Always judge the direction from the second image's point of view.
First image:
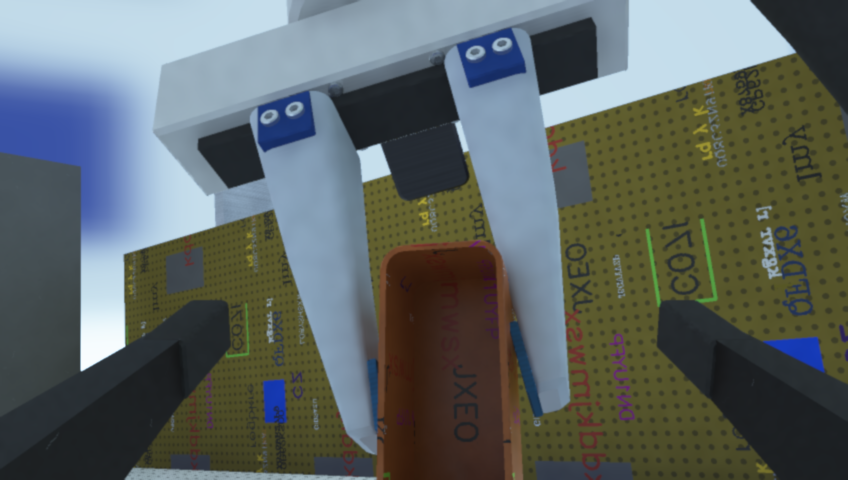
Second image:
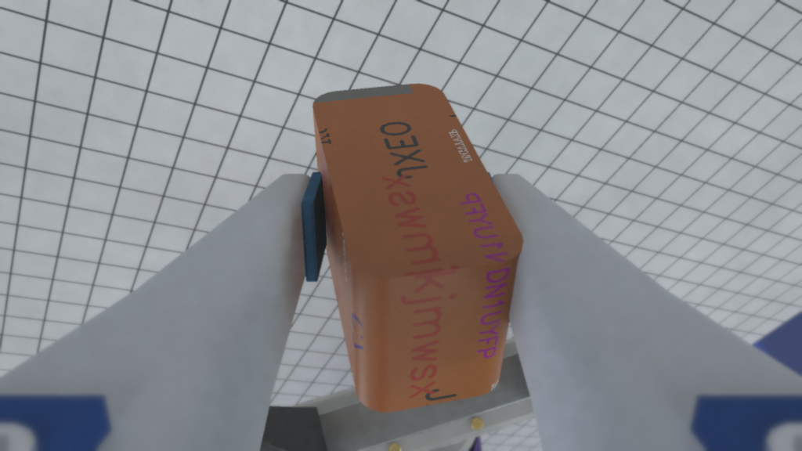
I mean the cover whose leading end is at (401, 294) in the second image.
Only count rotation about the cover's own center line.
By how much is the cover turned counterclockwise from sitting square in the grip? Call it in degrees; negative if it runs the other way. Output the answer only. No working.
12.7
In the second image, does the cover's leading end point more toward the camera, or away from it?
away
